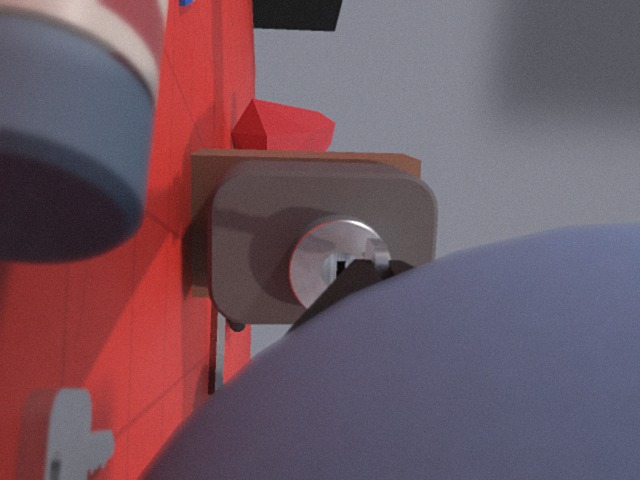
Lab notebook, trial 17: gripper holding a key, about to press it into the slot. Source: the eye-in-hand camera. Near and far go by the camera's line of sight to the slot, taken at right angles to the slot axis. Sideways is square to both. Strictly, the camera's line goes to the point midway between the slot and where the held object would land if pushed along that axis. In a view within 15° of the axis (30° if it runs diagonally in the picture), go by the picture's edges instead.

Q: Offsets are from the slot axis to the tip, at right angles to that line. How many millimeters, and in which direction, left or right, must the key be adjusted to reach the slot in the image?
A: 7.6 mm, left

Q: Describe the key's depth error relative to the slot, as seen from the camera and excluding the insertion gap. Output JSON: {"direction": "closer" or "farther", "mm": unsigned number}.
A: {"direction": "closer", "mm": 2.9}
